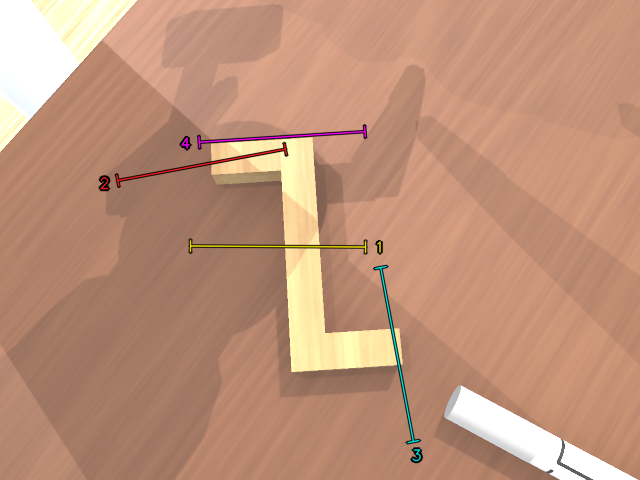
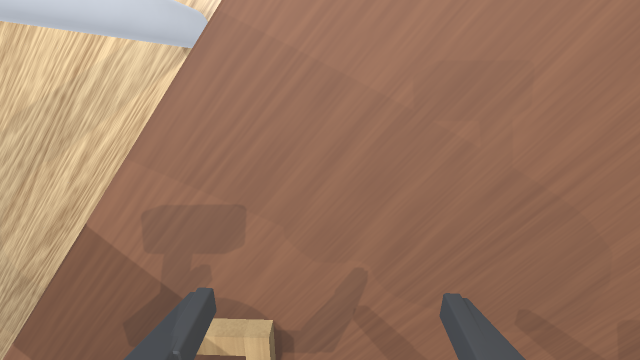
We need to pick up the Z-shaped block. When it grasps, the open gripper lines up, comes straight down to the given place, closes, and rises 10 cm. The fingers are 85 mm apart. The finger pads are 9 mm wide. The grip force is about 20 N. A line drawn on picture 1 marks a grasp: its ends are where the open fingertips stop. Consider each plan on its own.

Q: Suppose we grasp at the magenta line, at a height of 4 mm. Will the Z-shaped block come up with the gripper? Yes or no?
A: No

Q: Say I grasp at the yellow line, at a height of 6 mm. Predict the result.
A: It's held firmly, and lifts cleanly.
